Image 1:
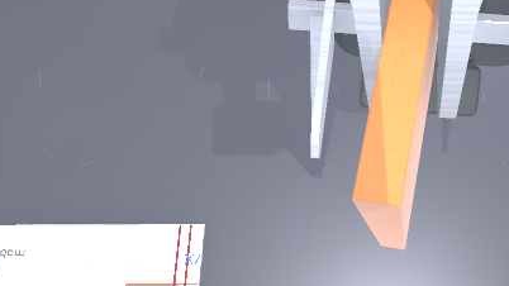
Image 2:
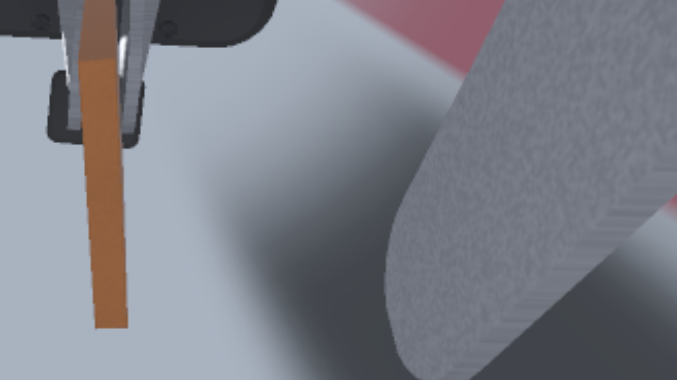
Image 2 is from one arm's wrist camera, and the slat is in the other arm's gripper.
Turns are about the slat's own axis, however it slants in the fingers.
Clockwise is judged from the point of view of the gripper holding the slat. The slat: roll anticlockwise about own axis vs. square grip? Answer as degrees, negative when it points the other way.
-8
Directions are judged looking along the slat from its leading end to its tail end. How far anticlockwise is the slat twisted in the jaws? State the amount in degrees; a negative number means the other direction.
8
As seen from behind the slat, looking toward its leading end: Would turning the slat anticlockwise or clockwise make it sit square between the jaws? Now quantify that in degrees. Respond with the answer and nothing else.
8° anticlockwise
